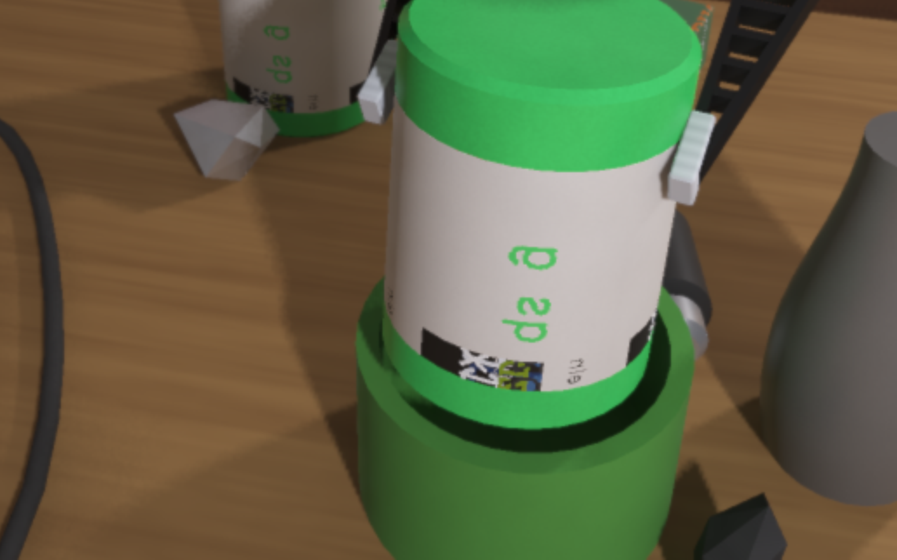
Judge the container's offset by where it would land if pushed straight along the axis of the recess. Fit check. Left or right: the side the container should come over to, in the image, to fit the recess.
Right
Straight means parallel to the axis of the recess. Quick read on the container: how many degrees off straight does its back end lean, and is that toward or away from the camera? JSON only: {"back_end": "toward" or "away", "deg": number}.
{"back_end": "away", "deg": 4.7}
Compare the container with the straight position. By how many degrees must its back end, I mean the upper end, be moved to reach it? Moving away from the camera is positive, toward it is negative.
-4.7°
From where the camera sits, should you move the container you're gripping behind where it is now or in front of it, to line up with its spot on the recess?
Behind
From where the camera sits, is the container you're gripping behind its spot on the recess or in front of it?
In front
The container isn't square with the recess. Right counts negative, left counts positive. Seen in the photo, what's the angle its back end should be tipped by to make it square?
2.0°
